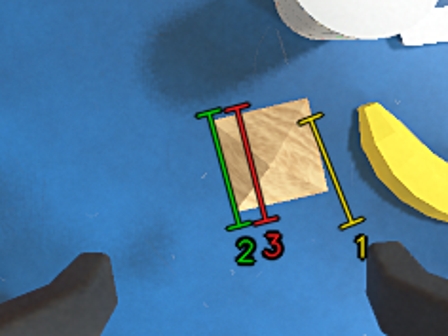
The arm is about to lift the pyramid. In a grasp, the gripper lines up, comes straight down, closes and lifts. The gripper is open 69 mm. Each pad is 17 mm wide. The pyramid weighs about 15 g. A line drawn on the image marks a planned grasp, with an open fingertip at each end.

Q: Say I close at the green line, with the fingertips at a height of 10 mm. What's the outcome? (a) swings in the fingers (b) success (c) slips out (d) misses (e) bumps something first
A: d
